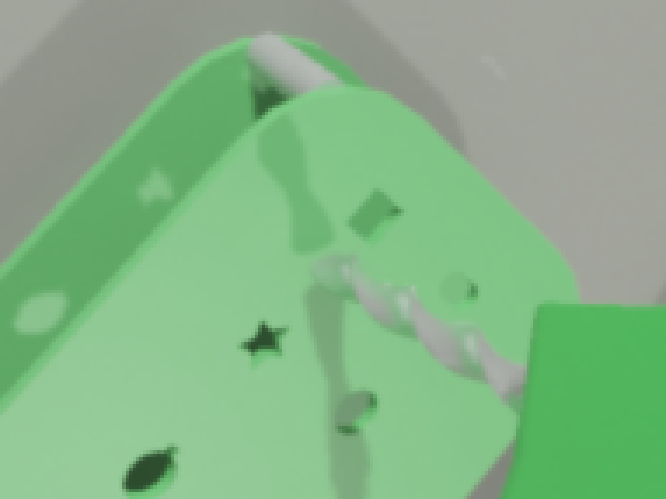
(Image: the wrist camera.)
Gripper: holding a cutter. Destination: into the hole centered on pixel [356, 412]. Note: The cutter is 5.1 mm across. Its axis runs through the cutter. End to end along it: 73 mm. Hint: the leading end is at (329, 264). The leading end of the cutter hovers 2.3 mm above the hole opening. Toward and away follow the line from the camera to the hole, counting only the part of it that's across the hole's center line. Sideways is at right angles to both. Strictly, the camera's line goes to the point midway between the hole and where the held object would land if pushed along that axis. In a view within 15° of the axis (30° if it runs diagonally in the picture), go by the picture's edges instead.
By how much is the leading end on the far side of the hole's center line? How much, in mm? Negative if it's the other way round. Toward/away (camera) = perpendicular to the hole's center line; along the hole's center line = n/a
-19.9

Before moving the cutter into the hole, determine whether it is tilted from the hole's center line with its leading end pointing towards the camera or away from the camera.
Away

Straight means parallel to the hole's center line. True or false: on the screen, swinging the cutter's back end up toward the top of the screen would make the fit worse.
True

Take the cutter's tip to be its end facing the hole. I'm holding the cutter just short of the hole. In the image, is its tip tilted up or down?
Down

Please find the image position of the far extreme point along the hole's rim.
(368, 424)

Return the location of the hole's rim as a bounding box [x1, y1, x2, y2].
[335, 391, 376, 433]

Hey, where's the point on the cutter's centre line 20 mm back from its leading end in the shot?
(418, 319)

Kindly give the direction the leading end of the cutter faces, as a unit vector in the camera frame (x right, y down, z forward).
[-0.60, -0.15, 0.78]

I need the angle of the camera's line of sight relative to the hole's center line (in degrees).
42

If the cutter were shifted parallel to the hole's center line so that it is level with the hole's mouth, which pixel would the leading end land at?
(319, 256)

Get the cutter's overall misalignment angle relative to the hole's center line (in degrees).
8
